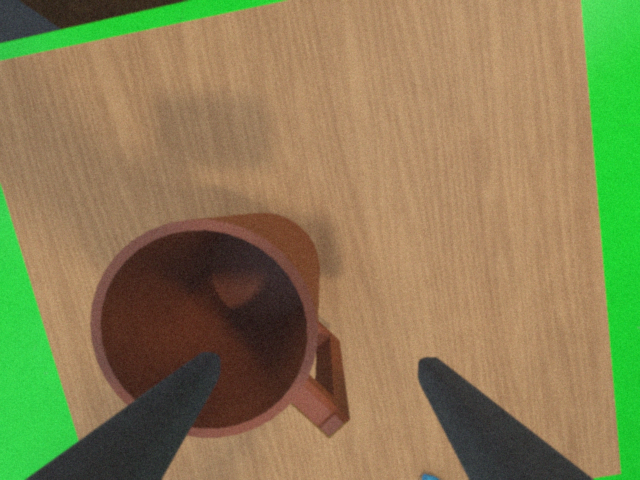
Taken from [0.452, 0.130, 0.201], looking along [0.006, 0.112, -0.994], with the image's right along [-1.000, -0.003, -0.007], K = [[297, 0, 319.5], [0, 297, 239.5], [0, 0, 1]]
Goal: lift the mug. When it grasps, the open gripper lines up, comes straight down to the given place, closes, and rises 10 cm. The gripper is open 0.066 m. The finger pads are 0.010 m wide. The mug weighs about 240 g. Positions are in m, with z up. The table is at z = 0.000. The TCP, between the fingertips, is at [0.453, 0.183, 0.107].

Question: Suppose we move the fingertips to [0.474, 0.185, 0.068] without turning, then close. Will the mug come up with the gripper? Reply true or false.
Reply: true
